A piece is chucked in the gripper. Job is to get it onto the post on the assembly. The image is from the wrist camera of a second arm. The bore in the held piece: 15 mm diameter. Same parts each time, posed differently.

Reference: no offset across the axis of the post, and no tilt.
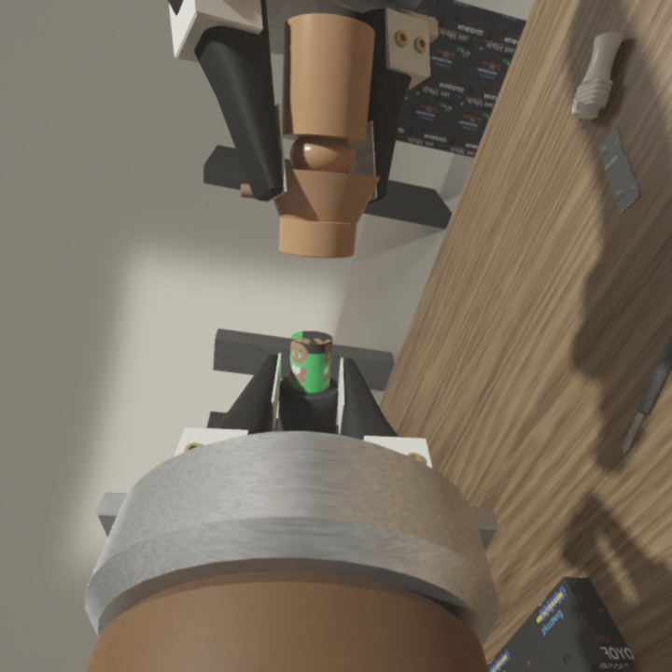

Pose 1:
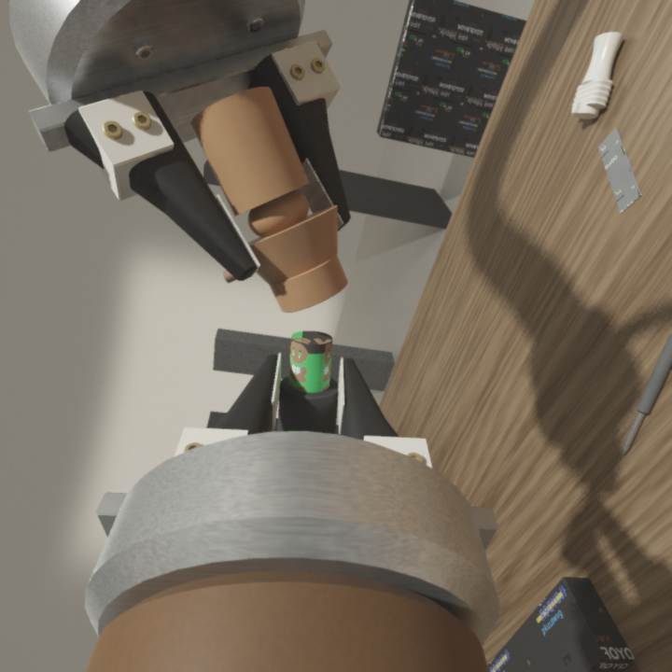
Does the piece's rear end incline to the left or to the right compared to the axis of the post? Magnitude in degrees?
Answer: 27° left
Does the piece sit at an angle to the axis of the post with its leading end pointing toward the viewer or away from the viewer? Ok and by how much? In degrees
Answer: 1° away
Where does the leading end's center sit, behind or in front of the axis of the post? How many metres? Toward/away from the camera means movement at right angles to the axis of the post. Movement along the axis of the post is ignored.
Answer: 0.0001 m behind
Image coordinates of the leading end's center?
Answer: [314, 296]
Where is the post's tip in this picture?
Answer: [312, 337]
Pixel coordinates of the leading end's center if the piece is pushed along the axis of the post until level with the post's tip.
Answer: [312, 337]
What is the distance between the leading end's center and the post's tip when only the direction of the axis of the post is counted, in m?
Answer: 0.0147
